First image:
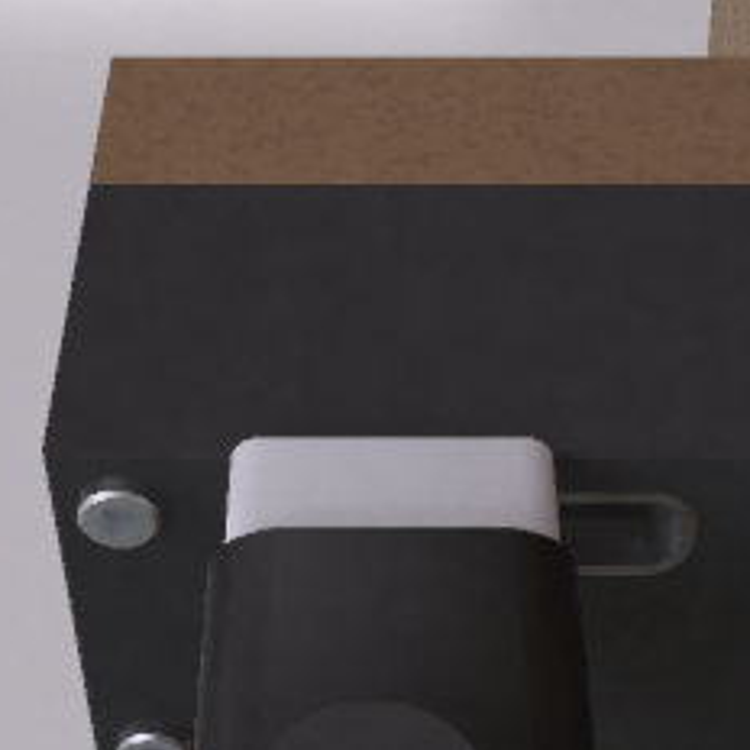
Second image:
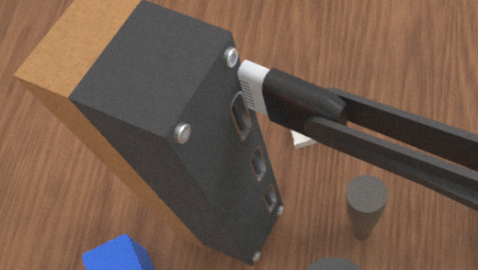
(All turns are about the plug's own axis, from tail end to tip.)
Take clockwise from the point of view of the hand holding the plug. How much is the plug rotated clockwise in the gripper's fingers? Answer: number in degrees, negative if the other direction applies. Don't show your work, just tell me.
0
